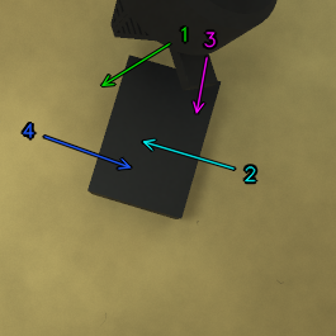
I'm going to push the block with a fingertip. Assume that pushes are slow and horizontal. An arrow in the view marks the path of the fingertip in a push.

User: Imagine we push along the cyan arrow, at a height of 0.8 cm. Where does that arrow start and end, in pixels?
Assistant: From (233, 168) to (143, 141)

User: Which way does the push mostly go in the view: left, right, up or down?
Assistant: left

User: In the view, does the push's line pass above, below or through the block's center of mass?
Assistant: Through it

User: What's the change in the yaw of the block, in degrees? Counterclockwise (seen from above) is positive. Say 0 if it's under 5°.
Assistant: 0
